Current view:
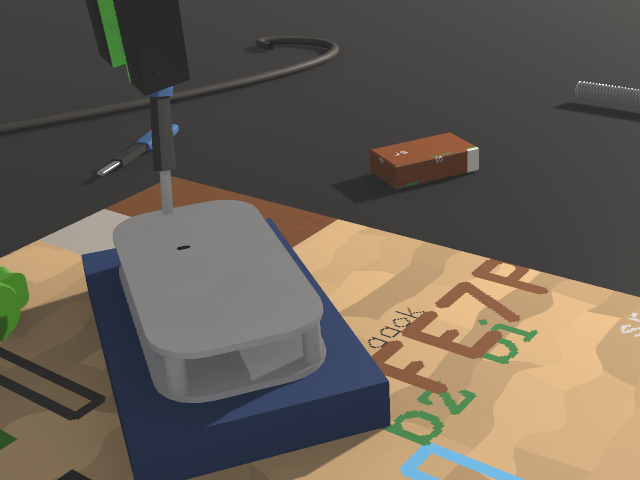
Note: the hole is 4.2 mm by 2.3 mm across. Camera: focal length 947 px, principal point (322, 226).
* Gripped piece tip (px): (167, 213)
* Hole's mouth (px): (183, 247)
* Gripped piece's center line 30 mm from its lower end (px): (160, 112)
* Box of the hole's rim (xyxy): [176, 245, 190, 249]
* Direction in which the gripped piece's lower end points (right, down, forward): [0.04, 0.98, 0.19]
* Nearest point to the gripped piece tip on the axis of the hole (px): (178, 211)
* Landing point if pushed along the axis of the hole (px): (173, 249)
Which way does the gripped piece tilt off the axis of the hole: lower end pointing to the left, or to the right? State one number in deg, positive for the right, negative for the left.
-4
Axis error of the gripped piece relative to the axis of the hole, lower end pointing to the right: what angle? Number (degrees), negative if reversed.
-4
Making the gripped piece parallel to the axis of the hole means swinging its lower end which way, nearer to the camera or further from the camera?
Further
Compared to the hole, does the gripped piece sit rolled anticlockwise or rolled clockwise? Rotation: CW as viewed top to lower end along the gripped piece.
Anticlockwise
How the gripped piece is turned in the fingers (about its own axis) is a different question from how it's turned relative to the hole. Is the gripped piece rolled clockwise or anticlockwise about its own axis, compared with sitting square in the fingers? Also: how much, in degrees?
Can't tell exactly from this view: probably between 9 degrees anticlockwise and 47 degrees anticlockwise. A closer look or another angle would help.
